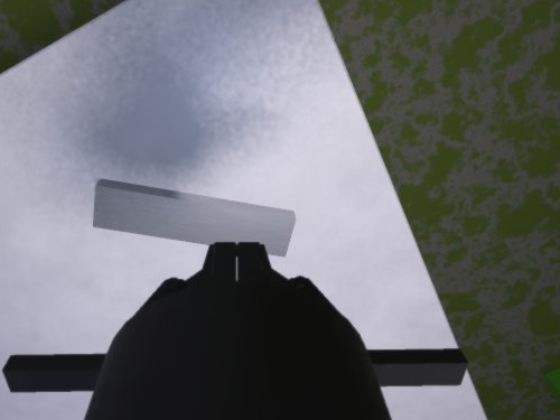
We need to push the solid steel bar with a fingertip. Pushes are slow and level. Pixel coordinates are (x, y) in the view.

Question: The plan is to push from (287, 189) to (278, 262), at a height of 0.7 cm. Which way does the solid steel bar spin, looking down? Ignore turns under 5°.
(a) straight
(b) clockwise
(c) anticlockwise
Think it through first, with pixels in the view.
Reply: In the view, it goes mostly down.
The center of mass is at (195, 218).
The push's line passes right of the center of mass.
Pushing down, right of the center of mass, turns it clockwise.
Answer: b
